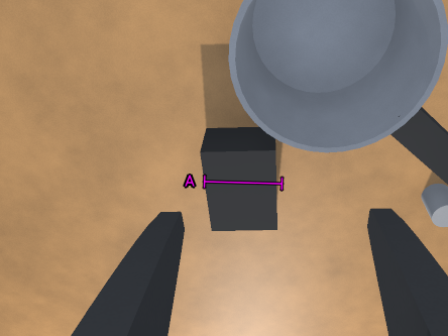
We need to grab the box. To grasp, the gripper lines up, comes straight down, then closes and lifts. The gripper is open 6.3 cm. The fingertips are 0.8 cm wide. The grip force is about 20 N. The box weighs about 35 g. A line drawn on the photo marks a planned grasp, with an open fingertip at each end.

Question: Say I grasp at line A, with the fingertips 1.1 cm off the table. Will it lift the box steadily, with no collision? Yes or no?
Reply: Yes
